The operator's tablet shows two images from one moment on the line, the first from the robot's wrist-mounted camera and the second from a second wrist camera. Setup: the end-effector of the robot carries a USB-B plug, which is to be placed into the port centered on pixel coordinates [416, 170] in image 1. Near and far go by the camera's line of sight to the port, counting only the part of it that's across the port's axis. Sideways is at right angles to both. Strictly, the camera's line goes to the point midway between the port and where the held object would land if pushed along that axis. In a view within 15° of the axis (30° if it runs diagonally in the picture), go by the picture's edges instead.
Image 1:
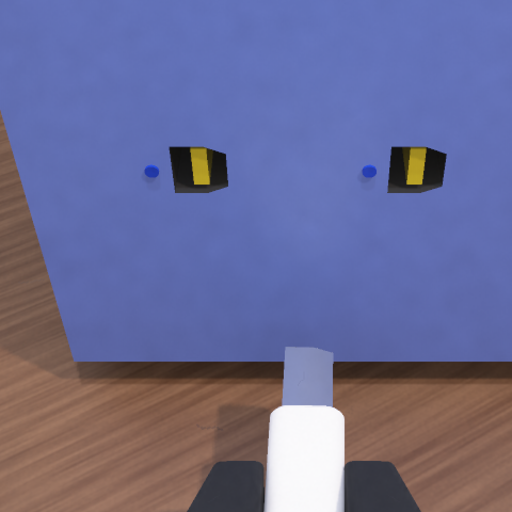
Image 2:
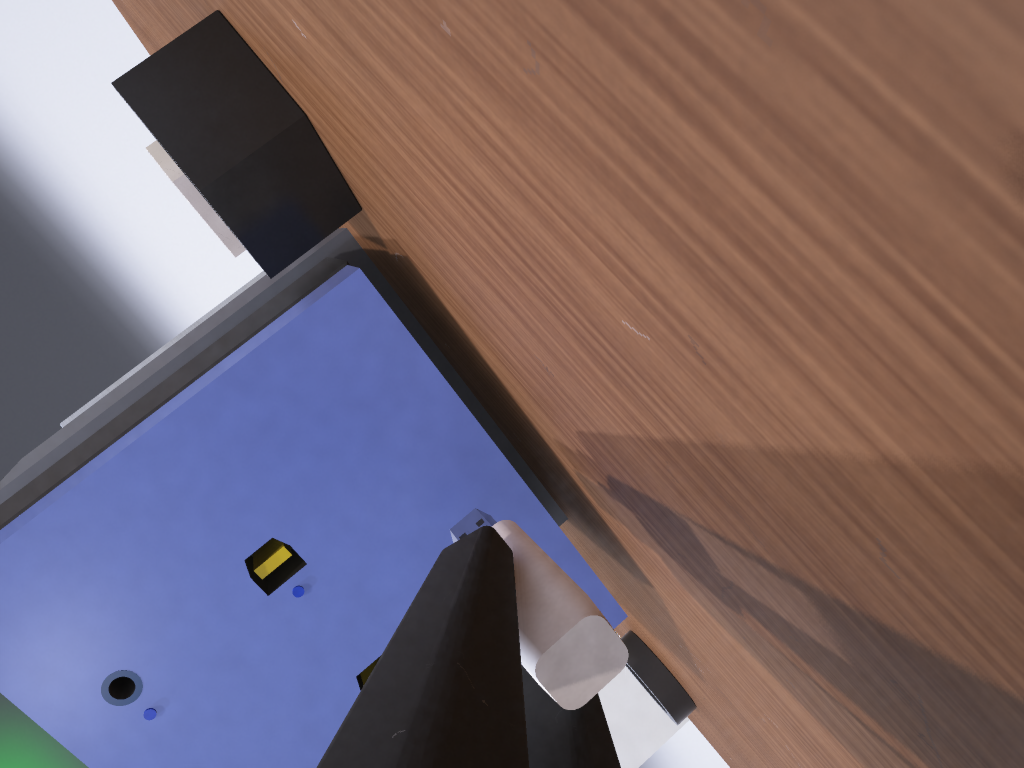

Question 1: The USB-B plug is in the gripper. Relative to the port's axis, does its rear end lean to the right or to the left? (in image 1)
left
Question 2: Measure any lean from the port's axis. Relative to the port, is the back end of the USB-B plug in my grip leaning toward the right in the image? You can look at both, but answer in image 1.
No
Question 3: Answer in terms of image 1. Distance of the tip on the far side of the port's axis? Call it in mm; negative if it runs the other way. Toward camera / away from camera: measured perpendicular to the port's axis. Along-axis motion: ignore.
+28.3
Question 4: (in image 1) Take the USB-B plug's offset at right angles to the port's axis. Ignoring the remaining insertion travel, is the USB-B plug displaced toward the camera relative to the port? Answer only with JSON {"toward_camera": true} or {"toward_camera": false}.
{"toward_camera": false}
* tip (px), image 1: (309, 362)
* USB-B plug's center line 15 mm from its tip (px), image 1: (306, 445)
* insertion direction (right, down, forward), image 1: [0.00, -0.71, 0.70]
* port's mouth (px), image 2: (273, 564)
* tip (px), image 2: (474, 533)
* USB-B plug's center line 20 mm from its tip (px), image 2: (513, 580)
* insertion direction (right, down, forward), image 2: [-0.31, -0.17, 0.93]
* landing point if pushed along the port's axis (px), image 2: (458, 513)
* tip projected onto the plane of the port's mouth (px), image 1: (308, 311)
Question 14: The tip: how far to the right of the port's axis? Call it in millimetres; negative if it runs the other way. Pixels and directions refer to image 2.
+32.6
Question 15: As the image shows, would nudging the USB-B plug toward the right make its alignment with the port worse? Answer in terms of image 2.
Yes
